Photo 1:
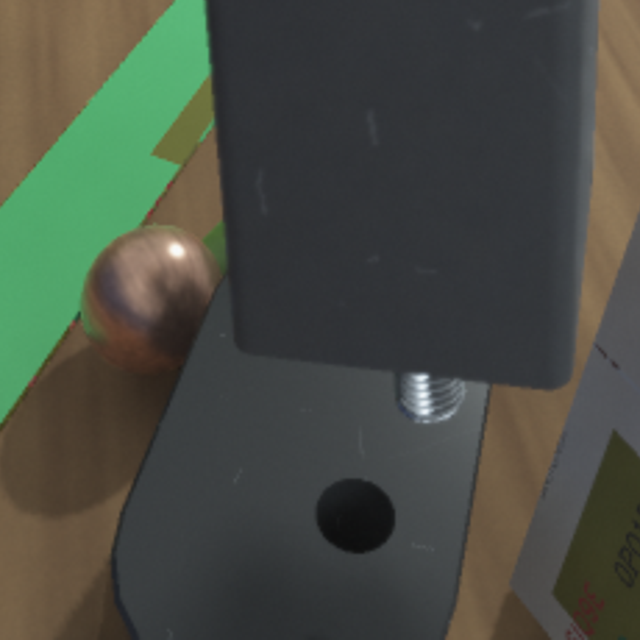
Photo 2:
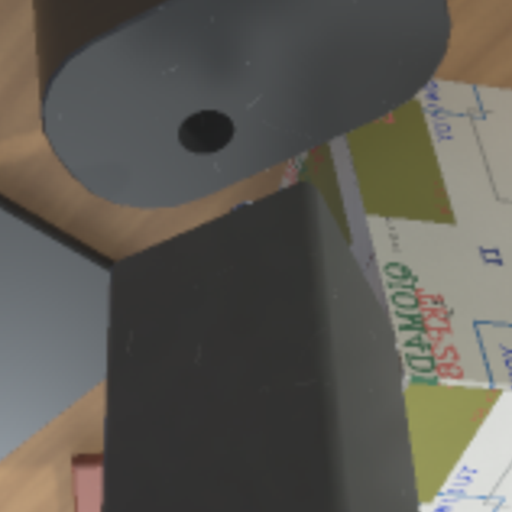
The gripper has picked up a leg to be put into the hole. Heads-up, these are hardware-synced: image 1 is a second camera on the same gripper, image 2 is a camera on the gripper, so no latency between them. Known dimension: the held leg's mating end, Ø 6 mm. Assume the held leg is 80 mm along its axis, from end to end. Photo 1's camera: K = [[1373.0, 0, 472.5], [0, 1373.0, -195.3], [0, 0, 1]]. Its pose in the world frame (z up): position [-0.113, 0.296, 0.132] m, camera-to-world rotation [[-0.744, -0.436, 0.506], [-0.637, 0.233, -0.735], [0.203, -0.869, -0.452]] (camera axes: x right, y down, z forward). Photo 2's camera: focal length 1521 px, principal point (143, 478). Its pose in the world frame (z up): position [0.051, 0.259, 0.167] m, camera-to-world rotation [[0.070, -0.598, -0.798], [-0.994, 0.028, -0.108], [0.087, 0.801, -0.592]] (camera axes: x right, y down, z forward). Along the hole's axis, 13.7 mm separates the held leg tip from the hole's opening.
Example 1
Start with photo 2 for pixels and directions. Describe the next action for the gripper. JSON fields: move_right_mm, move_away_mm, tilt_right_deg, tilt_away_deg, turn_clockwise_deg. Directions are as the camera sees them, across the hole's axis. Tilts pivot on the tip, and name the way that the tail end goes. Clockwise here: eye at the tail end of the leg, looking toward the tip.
{"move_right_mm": -3.4, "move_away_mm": -2.6, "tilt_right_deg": 4, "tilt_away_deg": 11, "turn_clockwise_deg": 0}
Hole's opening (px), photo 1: (355, 514)
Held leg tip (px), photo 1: (429, 395)
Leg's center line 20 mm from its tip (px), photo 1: (426, 212)
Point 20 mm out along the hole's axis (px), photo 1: (396, 356)
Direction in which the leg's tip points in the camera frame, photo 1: [0.00, 0.90, 0.44]
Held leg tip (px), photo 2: (250, 220)
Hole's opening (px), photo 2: (206, 132)
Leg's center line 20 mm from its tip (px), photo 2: (256, 324)
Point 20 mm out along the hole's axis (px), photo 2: (225, 248)
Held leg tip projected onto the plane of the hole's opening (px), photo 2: (236, 143)
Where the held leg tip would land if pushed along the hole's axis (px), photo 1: (400, 500)

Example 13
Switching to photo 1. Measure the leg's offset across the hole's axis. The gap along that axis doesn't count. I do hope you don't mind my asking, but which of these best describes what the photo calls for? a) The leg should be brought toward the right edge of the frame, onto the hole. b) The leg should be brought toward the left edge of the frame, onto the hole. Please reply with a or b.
b

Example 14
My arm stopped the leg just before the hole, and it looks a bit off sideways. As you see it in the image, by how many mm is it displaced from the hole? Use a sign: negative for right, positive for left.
-3.4 mm
